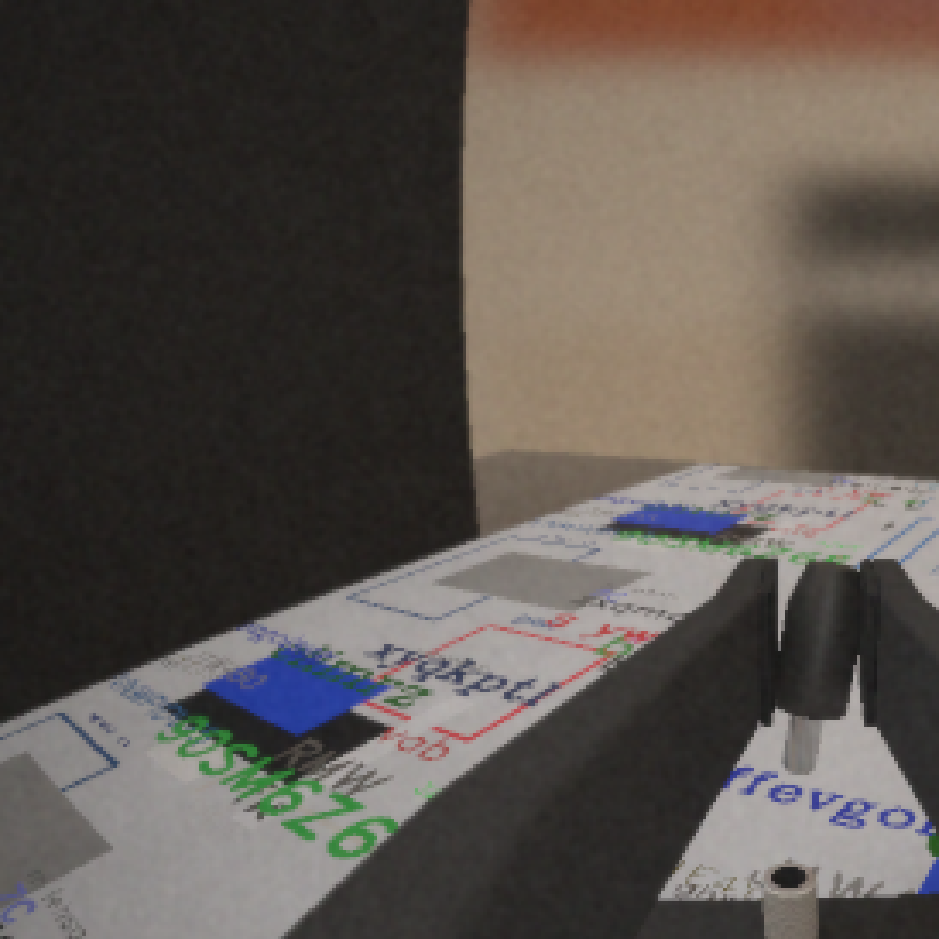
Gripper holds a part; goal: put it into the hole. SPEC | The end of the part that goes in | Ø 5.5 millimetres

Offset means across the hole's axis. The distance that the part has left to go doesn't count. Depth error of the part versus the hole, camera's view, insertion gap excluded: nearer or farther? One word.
farther
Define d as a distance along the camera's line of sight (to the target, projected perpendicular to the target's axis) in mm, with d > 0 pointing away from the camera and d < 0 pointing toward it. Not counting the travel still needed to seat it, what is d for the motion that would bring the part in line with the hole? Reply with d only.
-8.3
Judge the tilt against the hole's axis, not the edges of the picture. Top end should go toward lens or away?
toward
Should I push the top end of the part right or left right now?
Left
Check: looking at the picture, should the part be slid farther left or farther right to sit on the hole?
Farther left
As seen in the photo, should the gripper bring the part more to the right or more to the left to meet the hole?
It should bring it more to the left.
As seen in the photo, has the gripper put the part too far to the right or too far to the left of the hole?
It has put it too far to the right.
